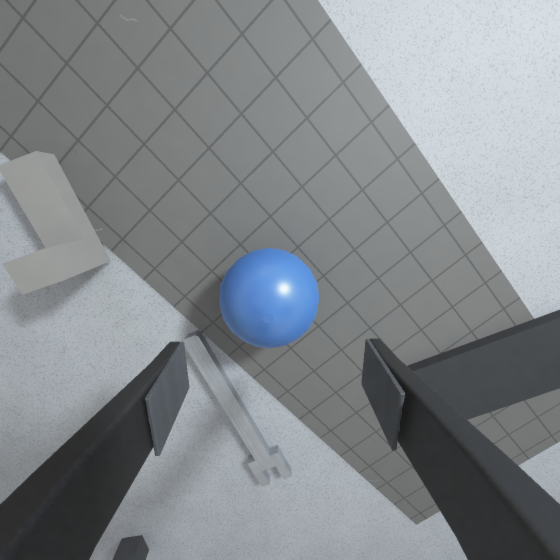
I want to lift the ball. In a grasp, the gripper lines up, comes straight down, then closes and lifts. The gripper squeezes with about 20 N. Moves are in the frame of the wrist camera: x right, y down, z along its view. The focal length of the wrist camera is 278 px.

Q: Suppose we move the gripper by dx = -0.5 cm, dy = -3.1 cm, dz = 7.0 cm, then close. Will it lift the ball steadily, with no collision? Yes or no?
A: Yes
